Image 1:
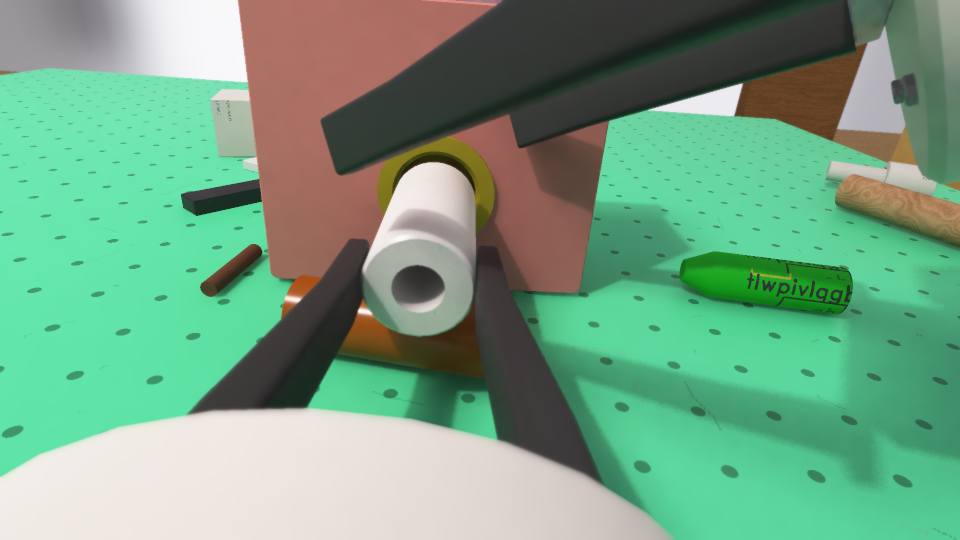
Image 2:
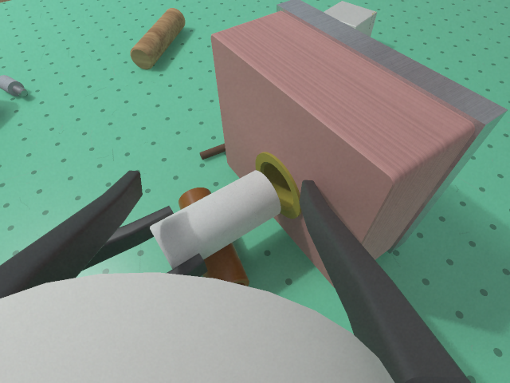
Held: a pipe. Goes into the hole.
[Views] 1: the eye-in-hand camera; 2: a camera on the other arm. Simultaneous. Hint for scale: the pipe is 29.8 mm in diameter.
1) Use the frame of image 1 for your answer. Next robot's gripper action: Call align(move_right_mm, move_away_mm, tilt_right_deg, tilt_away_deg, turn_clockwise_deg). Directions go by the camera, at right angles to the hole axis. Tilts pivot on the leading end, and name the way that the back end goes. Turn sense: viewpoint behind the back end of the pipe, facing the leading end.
align(0.0, -0.2, 0, 0, 0)
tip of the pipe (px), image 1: (434,202)
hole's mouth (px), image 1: (436,194)
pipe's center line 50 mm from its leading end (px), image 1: (423,260)
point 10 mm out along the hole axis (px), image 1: (434,203)
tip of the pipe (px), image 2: (265,192)
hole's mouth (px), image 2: (276,186)
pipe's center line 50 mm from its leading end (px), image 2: (191,234)
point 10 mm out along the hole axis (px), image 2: (262,194)
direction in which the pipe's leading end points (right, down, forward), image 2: [0.82, -0.46, 0.33]
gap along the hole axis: 7.7 mm
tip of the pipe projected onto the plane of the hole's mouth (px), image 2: (276,186)
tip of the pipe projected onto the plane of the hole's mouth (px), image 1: (436,195)
